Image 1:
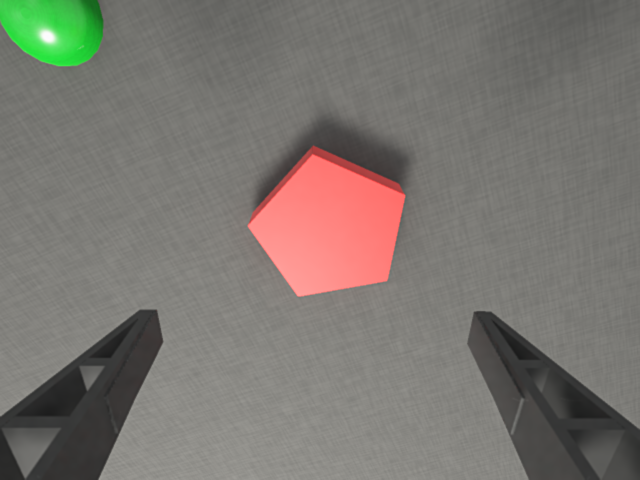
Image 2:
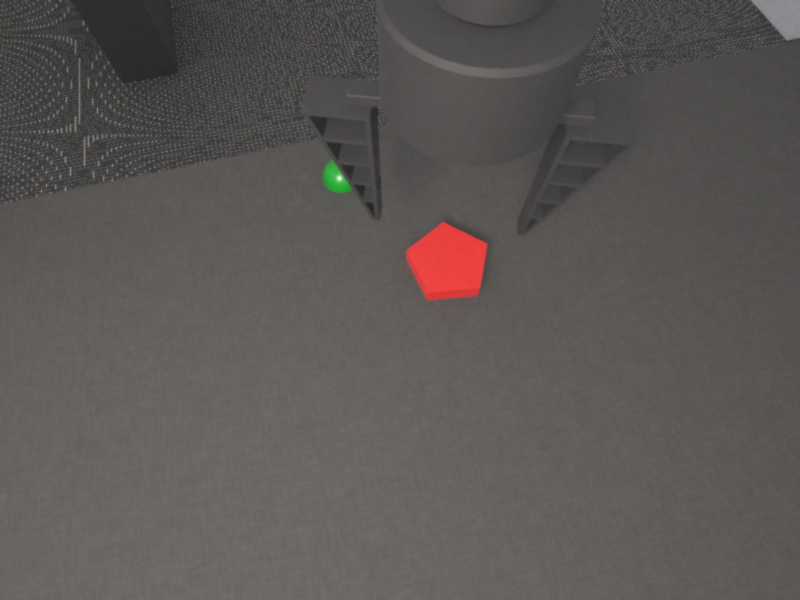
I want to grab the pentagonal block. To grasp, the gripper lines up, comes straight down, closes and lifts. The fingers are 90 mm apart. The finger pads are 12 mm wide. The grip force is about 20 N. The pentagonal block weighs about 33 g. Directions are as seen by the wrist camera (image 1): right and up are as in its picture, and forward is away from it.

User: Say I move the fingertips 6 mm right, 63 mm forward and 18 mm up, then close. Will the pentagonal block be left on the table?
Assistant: No.

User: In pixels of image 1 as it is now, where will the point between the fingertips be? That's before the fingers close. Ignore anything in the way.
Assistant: (330, 256)

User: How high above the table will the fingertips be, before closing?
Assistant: 5 mm

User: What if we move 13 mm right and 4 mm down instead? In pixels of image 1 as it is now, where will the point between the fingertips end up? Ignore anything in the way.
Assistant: (360, 341)

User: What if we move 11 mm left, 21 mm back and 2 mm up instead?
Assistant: (268, 337)

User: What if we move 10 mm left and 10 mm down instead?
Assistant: (282, 361)

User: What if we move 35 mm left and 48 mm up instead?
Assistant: (195, 162)

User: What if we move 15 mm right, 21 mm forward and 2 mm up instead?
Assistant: (359, 308)

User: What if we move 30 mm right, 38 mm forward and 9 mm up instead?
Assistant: (395, 282)

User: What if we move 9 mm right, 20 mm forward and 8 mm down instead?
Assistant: (343, 338)

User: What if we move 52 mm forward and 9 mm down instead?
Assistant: (317, 323)
